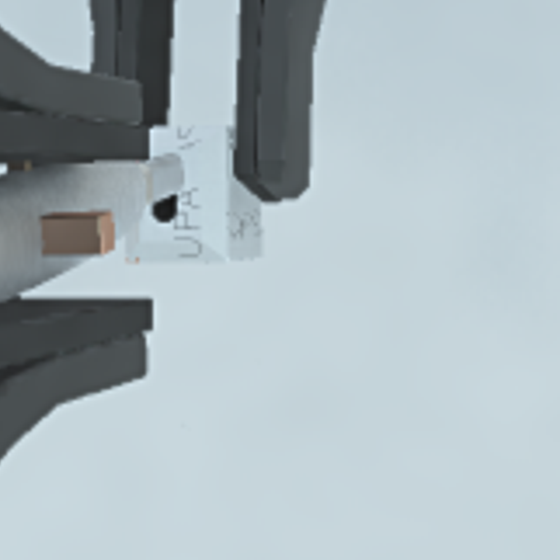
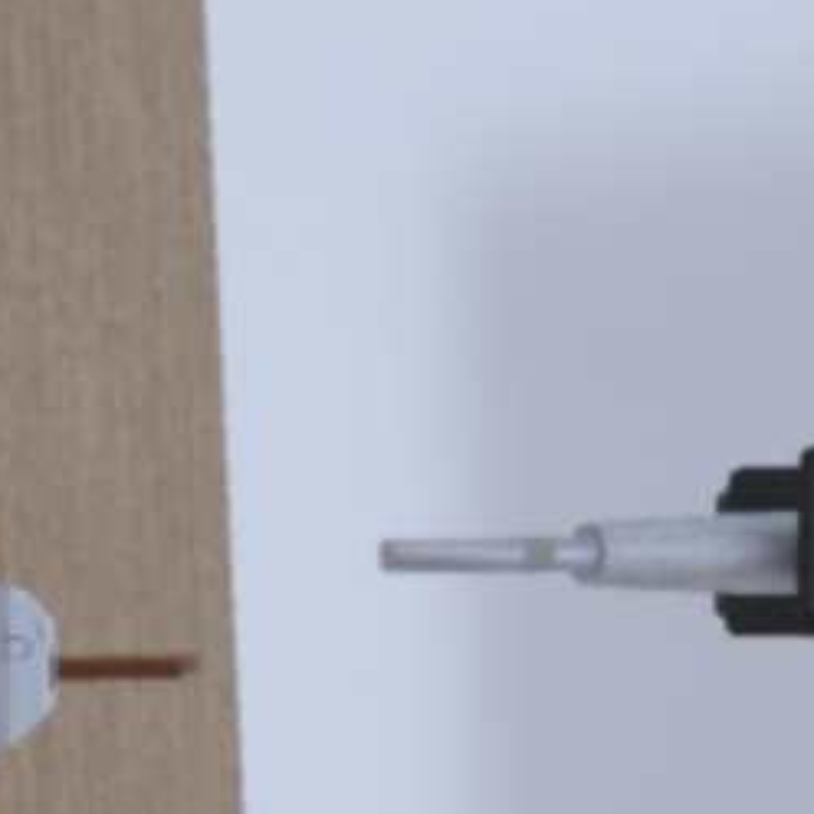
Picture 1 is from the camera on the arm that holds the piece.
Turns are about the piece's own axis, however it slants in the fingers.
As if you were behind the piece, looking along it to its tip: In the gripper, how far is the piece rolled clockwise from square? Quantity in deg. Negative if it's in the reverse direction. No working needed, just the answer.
0.0
